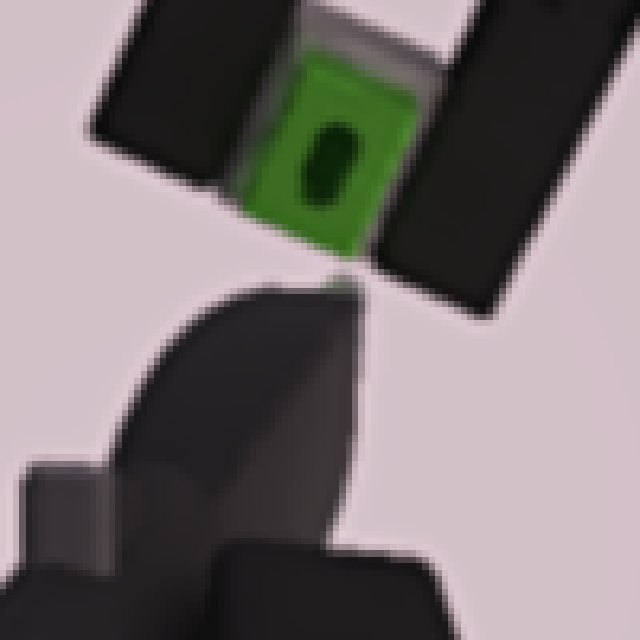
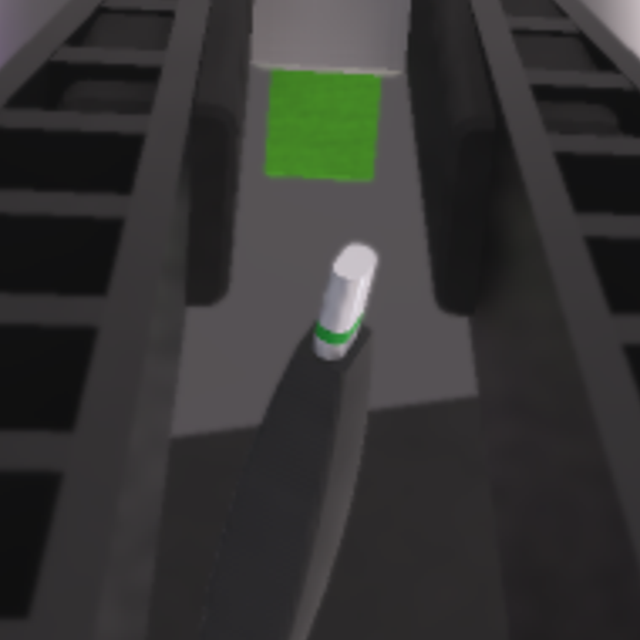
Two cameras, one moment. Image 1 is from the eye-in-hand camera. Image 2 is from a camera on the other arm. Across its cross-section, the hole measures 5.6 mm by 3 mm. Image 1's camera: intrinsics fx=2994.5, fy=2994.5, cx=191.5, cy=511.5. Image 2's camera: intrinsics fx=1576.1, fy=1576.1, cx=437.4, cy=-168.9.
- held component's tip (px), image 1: (343, 316)
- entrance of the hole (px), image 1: (328, 165)
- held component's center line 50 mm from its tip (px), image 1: (152, 579)
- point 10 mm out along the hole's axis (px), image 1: (327, 193)
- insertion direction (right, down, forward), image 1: [0.05, -0.28, 0.96]
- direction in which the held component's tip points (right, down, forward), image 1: [0.21, -0.29, 0.93]
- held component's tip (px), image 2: (354, 261)
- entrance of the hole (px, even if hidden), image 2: (319, 148)
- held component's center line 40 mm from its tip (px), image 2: (257, 635)
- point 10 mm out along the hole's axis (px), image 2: (310, 267)
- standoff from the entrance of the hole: 12.8 mm
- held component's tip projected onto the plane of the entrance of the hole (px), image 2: (366, 117)
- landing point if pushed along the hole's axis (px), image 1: (342, 272)
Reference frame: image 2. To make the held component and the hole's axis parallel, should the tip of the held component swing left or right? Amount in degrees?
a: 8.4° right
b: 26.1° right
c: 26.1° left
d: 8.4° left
d
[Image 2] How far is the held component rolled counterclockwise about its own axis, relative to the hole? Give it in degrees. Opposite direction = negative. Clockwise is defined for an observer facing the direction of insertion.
+21.4
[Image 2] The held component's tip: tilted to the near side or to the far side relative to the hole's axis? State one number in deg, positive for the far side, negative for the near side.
-4.5
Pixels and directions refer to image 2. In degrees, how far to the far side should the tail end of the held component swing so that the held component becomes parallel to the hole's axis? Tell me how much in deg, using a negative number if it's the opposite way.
-4.5
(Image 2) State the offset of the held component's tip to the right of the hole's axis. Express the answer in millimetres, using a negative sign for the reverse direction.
+3.4
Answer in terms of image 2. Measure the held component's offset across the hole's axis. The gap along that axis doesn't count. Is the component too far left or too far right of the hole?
right
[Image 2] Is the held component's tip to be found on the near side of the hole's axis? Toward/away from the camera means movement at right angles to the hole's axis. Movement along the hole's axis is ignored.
no
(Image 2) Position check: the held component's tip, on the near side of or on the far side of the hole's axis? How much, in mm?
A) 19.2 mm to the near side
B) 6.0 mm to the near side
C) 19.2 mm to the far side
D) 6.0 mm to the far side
D
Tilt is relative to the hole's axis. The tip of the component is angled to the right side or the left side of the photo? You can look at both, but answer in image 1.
It is angled to the right side.
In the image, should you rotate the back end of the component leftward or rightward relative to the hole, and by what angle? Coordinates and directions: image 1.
Rightward, 9.5°
